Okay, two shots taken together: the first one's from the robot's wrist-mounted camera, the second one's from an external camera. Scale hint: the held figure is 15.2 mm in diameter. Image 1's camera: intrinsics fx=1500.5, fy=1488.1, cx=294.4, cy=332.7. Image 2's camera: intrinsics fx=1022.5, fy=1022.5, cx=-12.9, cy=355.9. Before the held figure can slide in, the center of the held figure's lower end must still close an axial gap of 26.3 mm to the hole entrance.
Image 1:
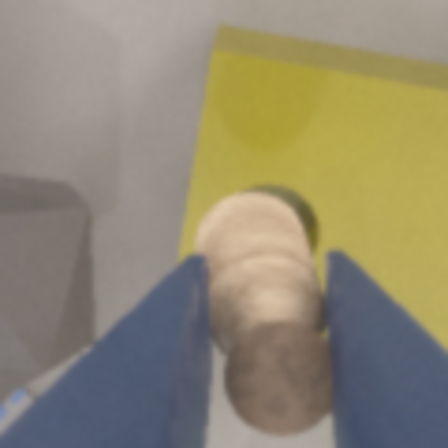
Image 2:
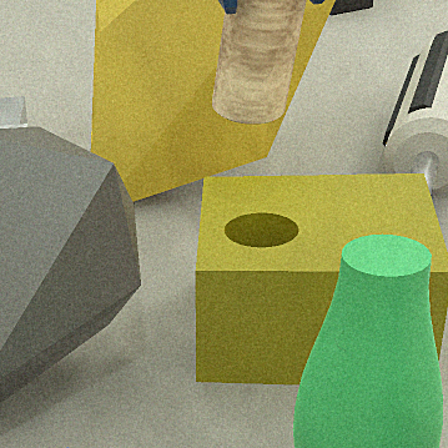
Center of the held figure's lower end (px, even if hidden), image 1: [249, 241]
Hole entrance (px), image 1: [268, 232]
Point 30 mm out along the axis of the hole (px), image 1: [268, 290]
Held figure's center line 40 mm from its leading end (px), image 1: [281, 372]
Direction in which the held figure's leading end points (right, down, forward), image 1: [-0.12, -0.44, 0.89]
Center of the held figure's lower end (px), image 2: [247, 107]
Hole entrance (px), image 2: [261, 229]
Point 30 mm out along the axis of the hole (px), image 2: [266, 100]
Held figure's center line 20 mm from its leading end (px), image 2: [263, 16]
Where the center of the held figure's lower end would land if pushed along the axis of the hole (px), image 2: [244, 218]
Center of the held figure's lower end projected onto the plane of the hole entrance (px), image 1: [252, 196]

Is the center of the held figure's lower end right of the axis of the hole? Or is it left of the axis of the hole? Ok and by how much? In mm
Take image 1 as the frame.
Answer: Left, 2.6 mm

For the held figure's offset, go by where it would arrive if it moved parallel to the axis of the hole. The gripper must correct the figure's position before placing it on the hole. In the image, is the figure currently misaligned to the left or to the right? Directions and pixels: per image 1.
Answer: To the left

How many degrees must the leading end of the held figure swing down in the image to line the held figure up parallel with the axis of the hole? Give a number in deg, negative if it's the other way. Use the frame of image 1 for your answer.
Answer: 7

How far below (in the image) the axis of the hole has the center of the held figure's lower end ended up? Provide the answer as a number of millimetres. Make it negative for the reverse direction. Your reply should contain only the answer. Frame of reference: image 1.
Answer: -6.0

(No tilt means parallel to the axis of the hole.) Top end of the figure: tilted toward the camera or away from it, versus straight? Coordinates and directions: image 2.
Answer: Toward

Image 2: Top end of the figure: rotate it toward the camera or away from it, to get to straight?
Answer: Away

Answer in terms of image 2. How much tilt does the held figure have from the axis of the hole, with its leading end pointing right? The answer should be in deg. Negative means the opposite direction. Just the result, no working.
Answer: -7

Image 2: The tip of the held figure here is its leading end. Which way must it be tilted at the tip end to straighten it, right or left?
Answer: right

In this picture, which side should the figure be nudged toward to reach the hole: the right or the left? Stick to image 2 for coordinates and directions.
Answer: It should be nudged toward the right.

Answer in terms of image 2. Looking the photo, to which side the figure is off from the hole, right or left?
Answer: Left
